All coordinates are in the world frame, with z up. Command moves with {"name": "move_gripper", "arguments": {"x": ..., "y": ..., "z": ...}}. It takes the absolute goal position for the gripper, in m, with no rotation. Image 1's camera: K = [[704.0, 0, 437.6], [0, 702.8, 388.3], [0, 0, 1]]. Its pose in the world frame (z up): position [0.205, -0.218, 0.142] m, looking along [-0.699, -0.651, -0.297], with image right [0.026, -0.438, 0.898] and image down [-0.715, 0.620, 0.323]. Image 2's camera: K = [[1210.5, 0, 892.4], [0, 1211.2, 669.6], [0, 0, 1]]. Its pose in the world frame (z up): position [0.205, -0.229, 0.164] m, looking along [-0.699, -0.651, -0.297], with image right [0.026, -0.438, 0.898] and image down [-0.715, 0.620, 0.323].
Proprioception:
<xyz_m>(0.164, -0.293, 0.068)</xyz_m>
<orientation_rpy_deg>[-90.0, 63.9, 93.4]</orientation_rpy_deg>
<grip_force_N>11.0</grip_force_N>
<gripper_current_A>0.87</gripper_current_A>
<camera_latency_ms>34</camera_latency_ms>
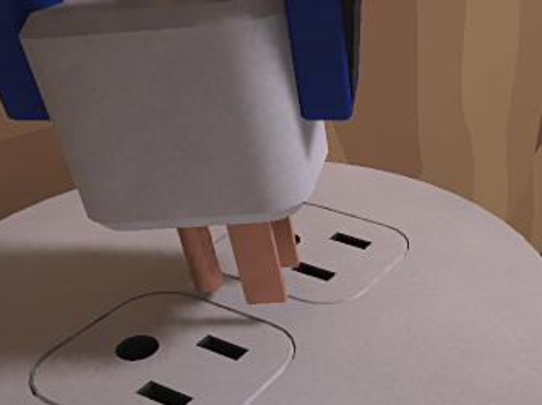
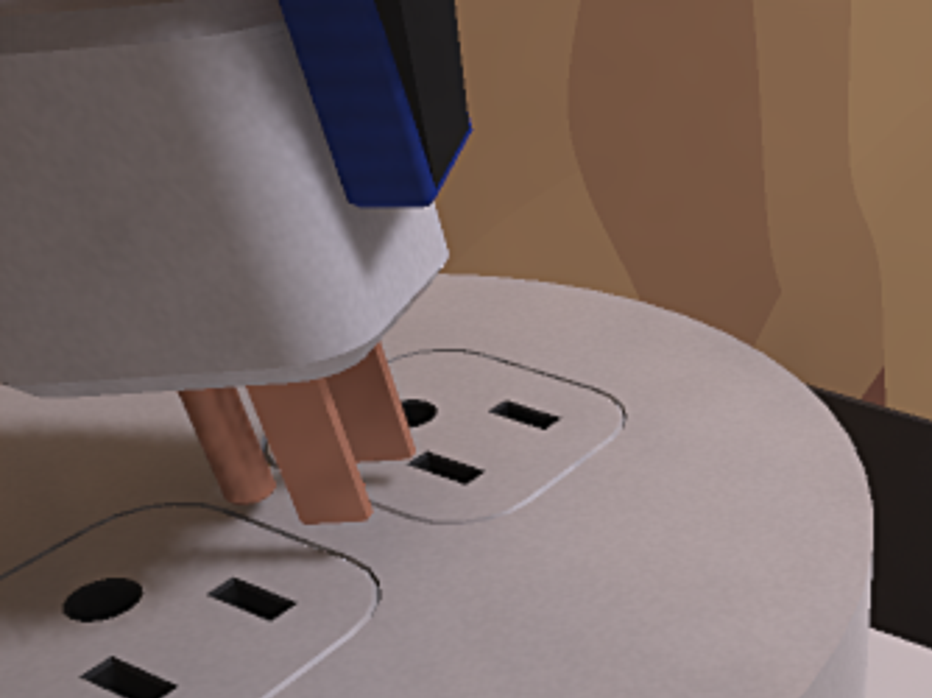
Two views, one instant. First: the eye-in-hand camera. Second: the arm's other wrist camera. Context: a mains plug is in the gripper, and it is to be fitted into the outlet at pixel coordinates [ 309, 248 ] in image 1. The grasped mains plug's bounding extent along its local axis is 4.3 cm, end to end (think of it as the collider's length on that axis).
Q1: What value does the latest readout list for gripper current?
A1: 0.87 A
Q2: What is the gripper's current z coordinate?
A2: 0.068 m
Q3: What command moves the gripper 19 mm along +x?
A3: {"name": "move_gripper", "arguments": {"x": 0.183, "y": -0.293, "z": 0.068}}
